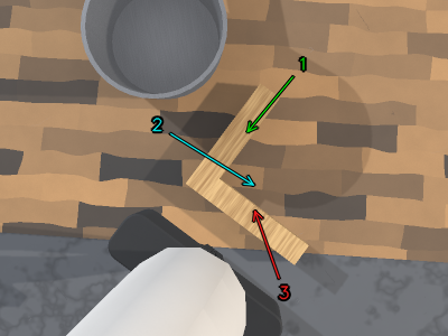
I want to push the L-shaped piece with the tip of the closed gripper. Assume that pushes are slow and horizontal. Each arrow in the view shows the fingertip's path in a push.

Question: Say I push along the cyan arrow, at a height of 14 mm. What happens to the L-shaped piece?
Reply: It slides along with almost no turn.
